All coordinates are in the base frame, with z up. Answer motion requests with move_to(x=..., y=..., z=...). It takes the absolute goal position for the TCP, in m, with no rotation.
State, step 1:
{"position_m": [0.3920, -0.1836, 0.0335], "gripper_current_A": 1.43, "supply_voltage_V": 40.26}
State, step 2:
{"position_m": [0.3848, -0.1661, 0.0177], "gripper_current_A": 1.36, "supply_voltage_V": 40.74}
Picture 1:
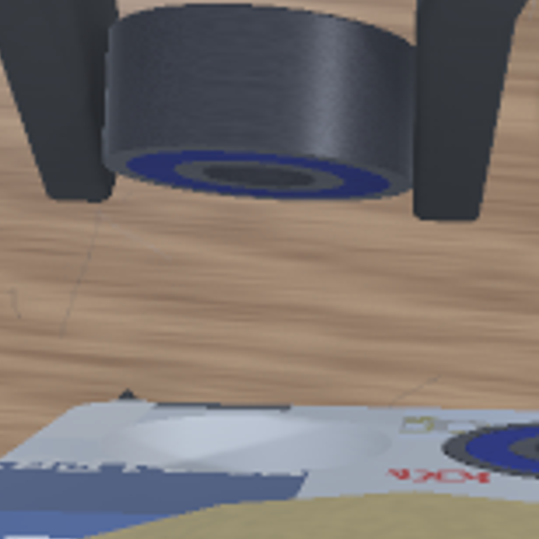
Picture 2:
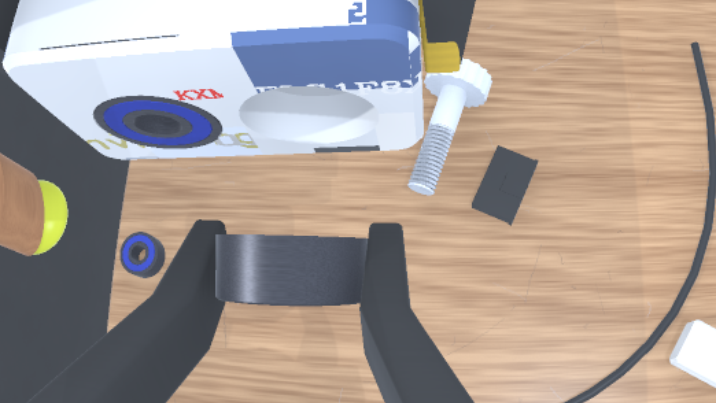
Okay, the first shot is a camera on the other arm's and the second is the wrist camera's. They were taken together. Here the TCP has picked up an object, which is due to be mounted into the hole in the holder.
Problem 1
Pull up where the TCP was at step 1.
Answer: [0.3920, -0.1836, 0.0335]
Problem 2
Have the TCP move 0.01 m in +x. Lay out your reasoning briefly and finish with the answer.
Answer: Now at [0.3848, -0.1661, 0.0177]
Move by [0.0100, 0.0000, 0.0000]
x: 0.3848 + 0.0100 = 0.3948
y: -0.1661 + 0.0000 = -0.1661
z: 0.0177 + 0.0000 = 0.0177
So: move_to(x=0.3948, y=-0.1661, z=0.0177)
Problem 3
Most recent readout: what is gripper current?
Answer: 1.36 A
